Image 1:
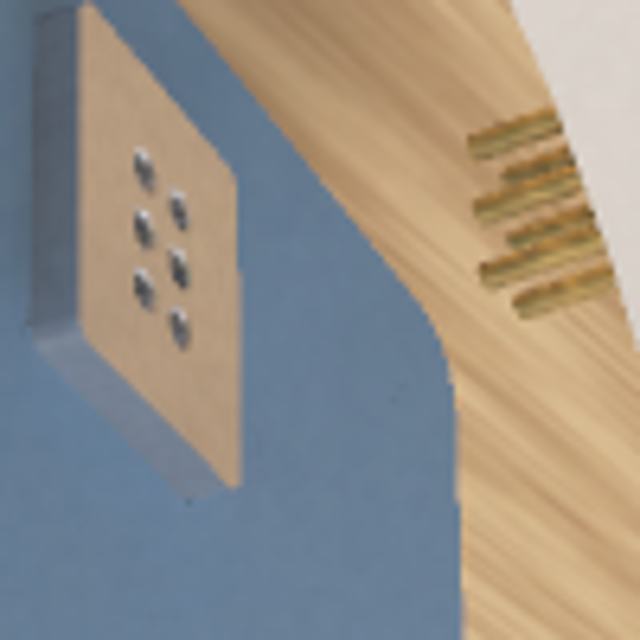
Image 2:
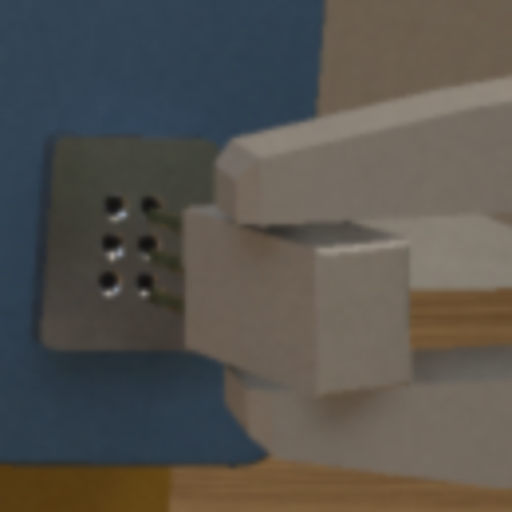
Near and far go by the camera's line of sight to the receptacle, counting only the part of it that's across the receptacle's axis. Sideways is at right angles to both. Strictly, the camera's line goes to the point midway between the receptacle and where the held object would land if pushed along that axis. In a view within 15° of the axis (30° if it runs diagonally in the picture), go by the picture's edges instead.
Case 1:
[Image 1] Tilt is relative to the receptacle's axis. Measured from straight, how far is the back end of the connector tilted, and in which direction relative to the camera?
4°, toward the camera
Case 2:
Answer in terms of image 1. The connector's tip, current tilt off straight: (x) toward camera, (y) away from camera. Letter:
y
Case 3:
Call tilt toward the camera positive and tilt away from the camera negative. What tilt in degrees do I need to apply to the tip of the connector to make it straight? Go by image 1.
+4°
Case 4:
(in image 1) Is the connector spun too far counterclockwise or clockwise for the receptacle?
Counterclockwise
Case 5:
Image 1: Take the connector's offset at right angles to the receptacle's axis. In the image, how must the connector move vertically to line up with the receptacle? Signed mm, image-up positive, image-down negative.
+2.4 mm
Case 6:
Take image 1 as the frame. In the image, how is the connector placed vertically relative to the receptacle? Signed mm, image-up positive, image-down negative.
-2.4 mm
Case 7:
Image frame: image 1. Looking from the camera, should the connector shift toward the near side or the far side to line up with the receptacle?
Near side
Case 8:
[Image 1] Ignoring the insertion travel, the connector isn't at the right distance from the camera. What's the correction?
Bring it closer to the camera.
